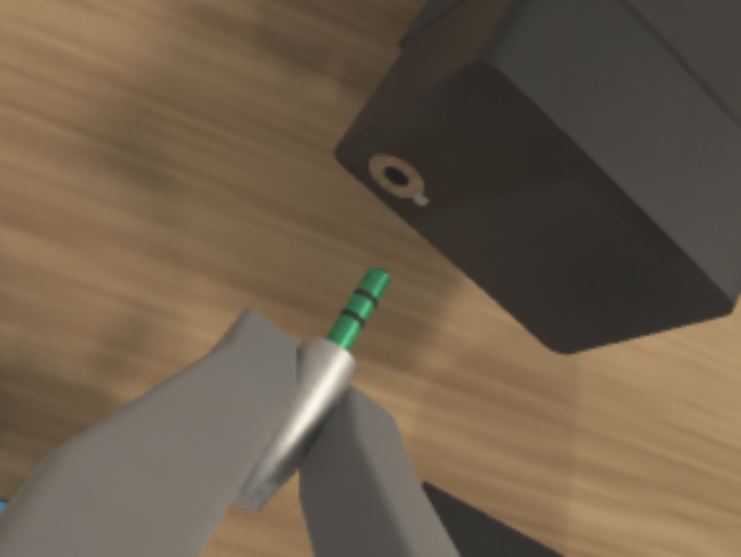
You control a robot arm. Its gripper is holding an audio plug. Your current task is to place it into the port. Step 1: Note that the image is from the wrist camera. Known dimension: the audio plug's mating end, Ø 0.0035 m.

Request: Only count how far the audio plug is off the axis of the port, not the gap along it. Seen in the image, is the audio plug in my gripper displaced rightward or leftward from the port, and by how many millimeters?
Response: Rightward, 5.2 mm
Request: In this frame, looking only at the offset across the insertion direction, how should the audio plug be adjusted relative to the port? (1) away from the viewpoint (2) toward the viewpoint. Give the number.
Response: 1
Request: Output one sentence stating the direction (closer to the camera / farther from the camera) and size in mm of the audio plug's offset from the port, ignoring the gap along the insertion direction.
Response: The audio plug is 3.8 mm closer to the camera.
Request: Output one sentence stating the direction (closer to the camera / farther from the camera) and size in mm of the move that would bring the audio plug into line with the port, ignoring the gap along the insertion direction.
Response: Move it 3.8 mm farther from the camera.
